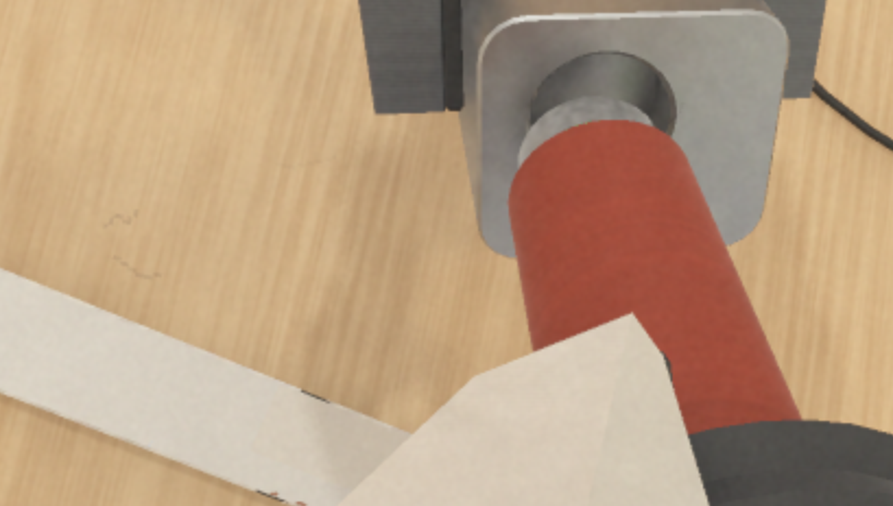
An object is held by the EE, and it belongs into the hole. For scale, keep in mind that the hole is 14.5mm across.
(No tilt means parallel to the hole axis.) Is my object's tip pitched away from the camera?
No.
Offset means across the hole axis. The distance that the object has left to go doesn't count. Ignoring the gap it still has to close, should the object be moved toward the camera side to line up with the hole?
Yes
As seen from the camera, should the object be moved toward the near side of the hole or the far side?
near
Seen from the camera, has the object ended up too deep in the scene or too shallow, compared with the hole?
Too deep
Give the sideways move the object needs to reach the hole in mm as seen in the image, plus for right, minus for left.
+2 mm
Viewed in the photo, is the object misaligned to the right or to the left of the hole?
Left
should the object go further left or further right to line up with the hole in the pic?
further right
